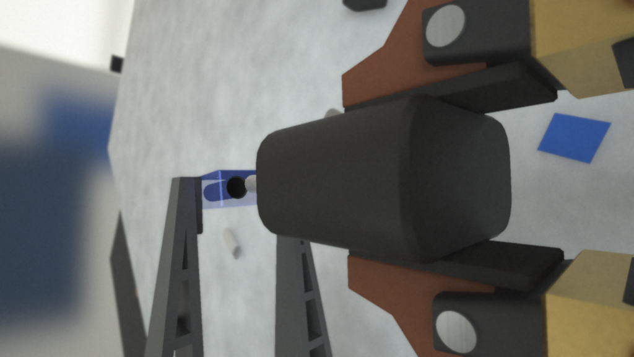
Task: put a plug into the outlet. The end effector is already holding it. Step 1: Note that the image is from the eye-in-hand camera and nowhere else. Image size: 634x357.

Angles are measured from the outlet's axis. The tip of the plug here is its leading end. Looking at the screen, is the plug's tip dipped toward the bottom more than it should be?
No

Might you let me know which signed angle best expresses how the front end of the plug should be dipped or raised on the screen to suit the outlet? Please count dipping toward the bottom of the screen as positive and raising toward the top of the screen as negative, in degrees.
+5.4°
